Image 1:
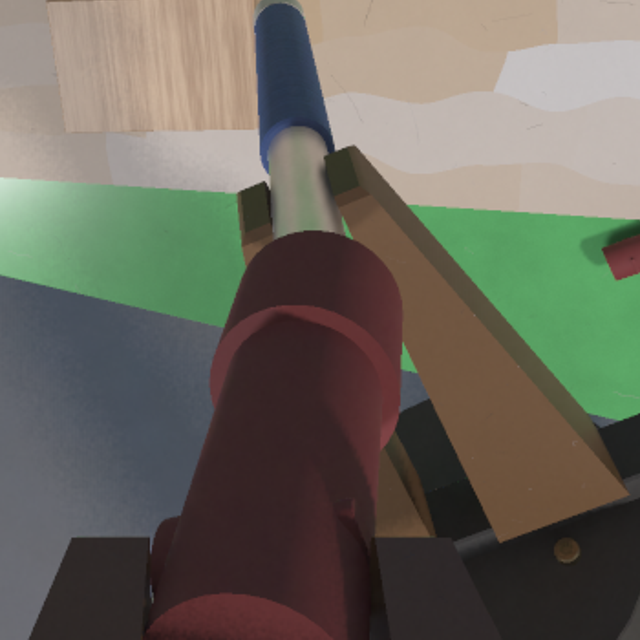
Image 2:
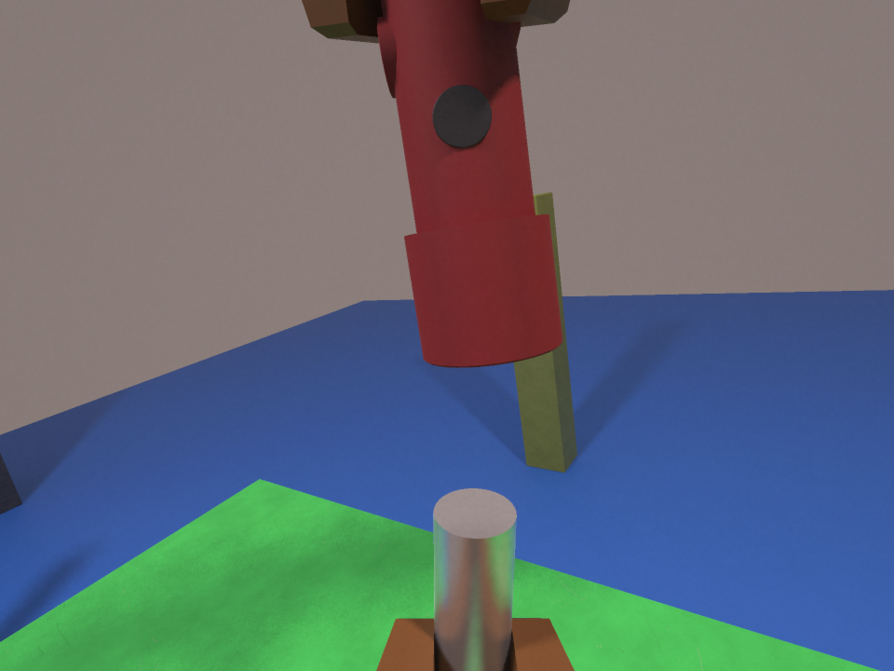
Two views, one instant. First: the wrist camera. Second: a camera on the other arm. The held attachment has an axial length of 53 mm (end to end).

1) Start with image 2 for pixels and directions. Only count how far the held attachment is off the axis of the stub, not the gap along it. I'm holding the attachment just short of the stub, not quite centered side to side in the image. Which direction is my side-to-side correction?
Leftward.

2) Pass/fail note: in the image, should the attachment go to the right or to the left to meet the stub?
To the left

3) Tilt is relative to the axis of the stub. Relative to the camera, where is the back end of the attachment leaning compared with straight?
Away from the camera

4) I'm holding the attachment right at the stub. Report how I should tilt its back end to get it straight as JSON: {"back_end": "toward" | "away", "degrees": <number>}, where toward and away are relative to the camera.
{"back_end": "toward", "degrees": 5}

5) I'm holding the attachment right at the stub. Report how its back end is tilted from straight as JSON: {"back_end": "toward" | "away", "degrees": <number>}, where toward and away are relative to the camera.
{"back_end": "away", "degrees": 5}

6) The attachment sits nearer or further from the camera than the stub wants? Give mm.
Further, 9.2 mm.

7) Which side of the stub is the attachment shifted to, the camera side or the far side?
The far side, 9.2 mm.

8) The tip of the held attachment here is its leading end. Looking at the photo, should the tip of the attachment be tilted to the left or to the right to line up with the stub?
To the left.

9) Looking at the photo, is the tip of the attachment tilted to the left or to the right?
To the right.

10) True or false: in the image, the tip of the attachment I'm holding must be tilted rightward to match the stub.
False
